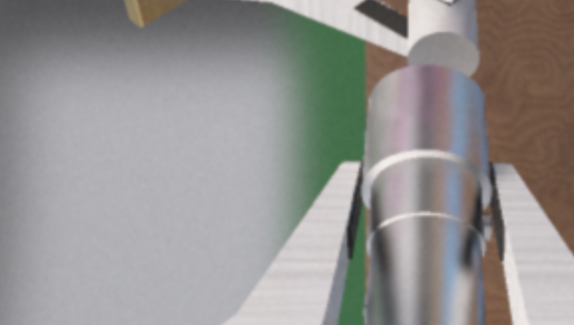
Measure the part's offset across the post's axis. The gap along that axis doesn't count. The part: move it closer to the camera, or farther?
Closer

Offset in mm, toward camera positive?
-2.6 mm

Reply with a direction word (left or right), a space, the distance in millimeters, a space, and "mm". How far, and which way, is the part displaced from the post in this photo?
left 3.0 mm

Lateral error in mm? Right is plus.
-3.0 mm

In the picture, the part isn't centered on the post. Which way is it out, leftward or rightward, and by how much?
Leftward, 3.0 mm
